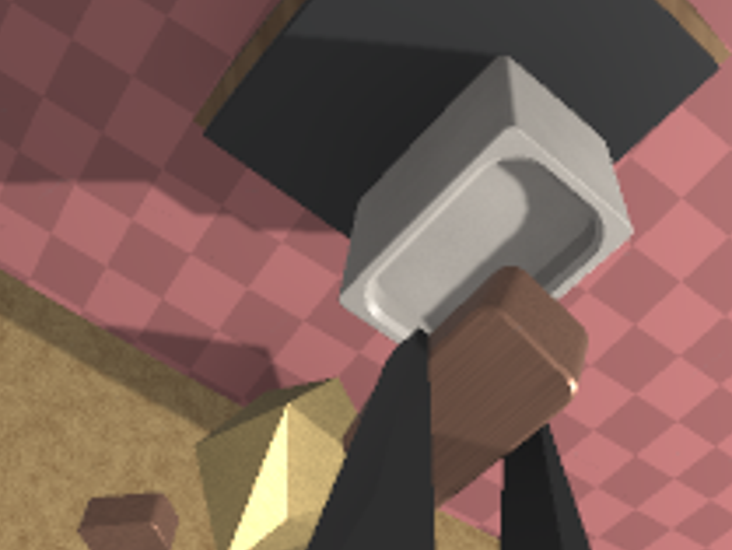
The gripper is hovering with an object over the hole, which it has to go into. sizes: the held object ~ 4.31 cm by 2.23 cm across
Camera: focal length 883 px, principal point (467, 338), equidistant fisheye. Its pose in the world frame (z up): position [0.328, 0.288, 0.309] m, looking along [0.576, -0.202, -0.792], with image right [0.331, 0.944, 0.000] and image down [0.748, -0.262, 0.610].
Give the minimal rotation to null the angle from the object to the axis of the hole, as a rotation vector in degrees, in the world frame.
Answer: [-9, 16, 0]

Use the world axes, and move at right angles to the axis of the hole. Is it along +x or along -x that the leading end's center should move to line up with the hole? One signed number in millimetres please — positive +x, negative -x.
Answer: -1

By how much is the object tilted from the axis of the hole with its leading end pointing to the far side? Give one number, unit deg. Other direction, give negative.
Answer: 13

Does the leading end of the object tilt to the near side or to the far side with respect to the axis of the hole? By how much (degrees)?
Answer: 13 degrees to the far side

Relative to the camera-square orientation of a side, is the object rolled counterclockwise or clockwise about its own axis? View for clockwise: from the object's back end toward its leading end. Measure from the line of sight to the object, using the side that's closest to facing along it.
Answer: clockwise

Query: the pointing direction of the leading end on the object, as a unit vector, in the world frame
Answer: [0.27, 0.15, -0.95]

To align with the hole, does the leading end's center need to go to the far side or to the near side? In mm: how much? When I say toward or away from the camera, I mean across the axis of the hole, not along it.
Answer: 1 mm to the near side

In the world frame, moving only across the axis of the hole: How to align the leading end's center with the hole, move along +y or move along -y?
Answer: +y

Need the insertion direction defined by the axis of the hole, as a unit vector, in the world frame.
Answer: [0.00, 0.00, -1.00]

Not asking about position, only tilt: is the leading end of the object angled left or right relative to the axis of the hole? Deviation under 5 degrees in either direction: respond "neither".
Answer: right

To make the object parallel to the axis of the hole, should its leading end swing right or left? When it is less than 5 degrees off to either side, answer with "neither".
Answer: left
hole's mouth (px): (481, 266)
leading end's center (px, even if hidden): (477, 368)
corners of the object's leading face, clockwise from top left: (372, 393), (512, 260), (592, 339), (446, 461)
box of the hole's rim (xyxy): [357, 147, 611, 368]
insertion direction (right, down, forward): [0.00, -0.61, 0.79]
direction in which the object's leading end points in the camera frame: [0.23, -0.42, 0.88]
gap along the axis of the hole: 34 mm
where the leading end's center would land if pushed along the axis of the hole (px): (476, 271)
